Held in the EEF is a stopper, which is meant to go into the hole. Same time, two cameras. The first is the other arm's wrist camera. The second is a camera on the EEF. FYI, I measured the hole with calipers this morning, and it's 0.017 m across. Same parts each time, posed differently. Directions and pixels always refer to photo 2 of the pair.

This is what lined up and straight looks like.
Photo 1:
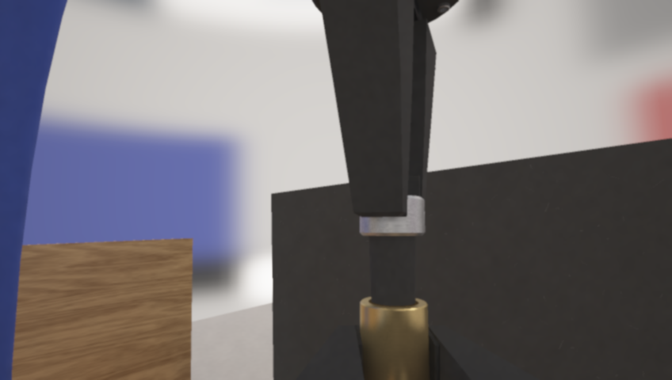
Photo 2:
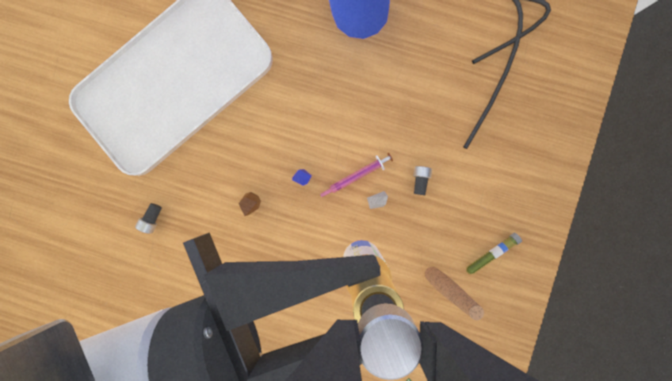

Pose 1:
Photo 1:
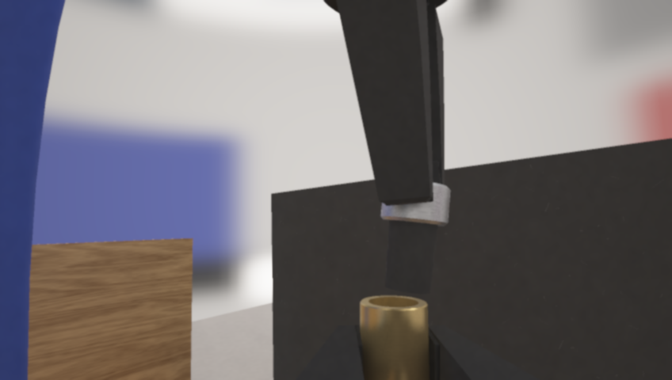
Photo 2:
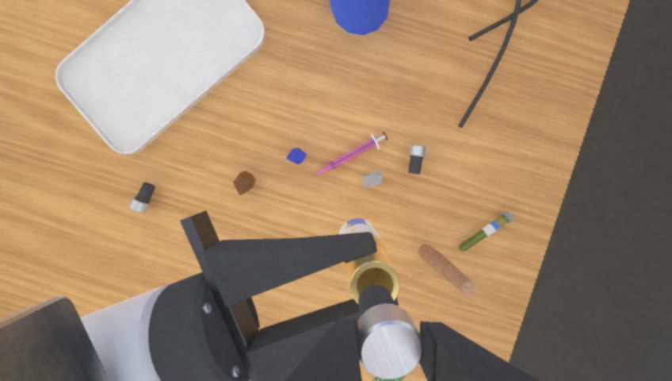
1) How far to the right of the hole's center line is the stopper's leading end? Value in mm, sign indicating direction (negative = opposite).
-2.1
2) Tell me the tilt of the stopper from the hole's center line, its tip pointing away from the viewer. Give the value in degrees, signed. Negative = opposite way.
-6.5
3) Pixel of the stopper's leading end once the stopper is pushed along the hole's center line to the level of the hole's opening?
(373, 296)
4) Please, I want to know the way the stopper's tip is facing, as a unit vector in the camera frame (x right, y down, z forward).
[-0.05, -0.18, 0.98]
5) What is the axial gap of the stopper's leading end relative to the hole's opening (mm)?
4.6 mm

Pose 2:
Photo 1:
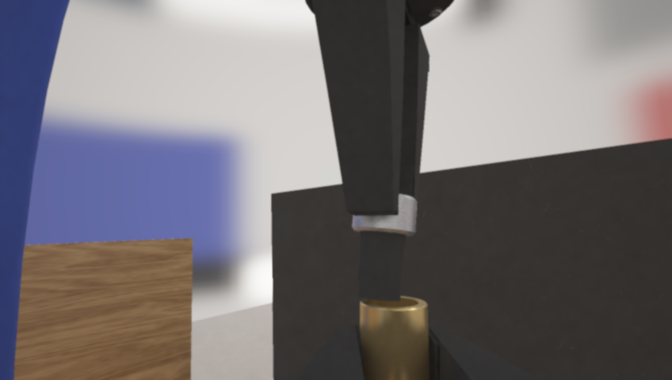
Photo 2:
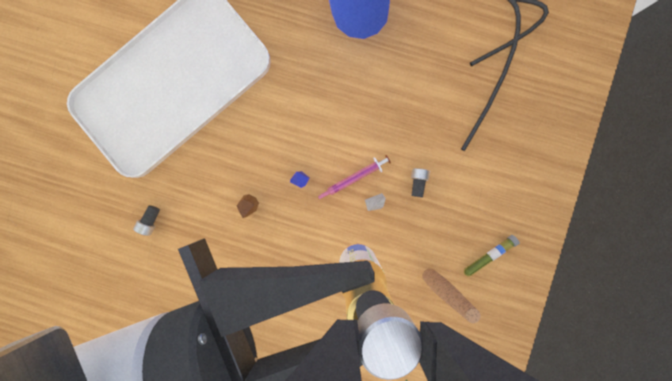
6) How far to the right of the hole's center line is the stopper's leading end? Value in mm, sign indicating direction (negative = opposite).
1.4
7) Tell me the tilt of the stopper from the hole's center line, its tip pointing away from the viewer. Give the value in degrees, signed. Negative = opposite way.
-5.0
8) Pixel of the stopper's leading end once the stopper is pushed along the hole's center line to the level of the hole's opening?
(372, 305)
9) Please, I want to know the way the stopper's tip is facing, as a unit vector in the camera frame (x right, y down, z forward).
[-0.09, -0.08, 0.99]
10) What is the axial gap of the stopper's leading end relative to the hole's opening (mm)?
1.0 mm
